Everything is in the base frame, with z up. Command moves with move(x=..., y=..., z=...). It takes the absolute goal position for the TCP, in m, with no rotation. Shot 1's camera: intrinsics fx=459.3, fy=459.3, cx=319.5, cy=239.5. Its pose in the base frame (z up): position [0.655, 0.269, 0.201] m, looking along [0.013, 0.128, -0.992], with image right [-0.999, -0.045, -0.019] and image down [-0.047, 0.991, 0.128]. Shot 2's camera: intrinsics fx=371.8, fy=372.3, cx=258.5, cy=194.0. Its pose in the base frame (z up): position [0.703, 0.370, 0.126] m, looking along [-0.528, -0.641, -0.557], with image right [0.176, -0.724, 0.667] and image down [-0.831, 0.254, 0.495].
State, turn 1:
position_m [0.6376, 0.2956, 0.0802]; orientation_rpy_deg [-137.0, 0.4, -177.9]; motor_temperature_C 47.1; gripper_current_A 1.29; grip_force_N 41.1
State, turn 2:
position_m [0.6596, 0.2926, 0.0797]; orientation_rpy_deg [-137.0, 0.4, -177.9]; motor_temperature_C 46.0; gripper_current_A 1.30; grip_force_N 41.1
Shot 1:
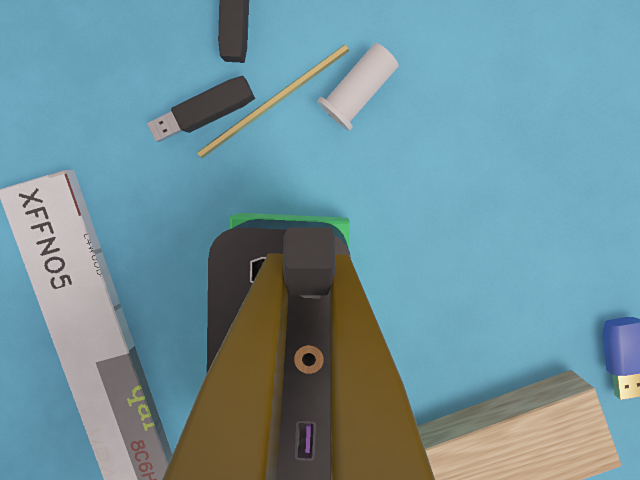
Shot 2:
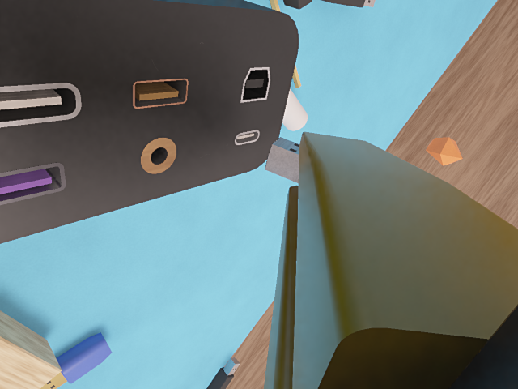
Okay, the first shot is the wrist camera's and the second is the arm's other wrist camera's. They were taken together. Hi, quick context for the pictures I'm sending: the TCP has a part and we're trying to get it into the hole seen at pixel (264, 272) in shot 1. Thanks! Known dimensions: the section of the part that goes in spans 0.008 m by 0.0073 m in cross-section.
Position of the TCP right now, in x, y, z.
[0.6596, 0.2926, 0.0797]
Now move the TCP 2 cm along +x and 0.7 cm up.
move(x=0.6796, y=0.2926, z=0.0867)
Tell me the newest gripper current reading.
1.30 A
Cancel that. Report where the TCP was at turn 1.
[0.6376, 0.2956, 0.0802]
